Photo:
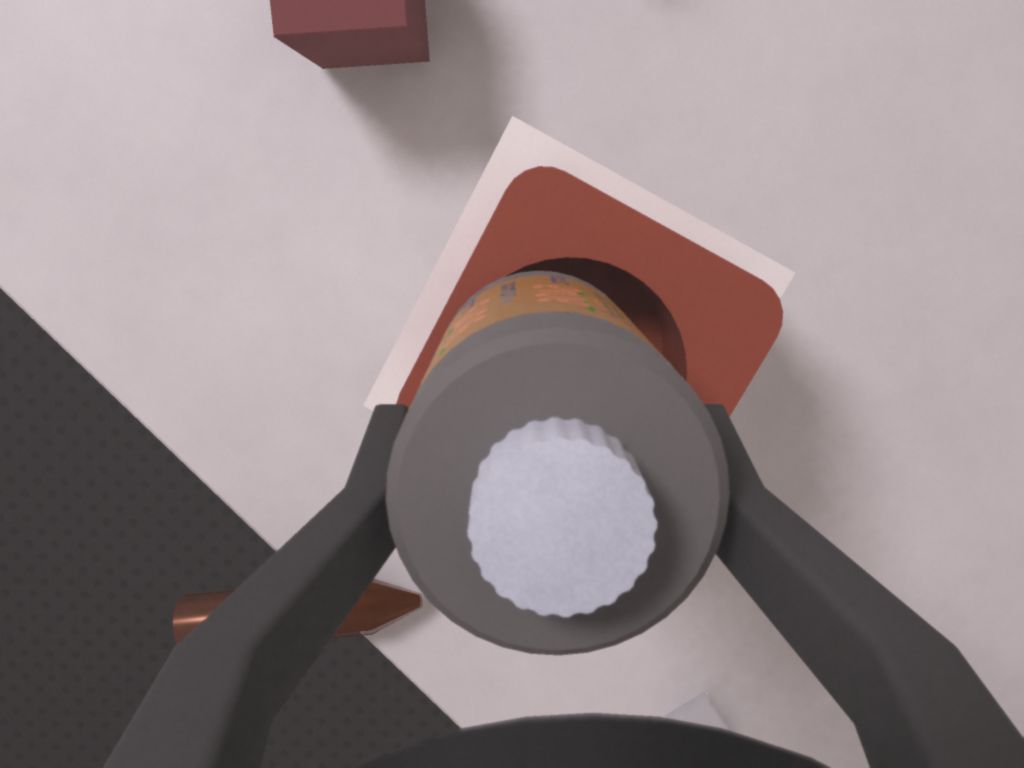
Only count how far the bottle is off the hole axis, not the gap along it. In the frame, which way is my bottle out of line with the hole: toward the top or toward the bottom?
top
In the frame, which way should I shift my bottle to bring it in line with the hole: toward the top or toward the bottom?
bottom
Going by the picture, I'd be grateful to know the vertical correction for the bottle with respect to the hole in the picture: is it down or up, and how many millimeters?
Down, 1.6 mm
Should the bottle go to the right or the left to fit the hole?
It should go to the right.
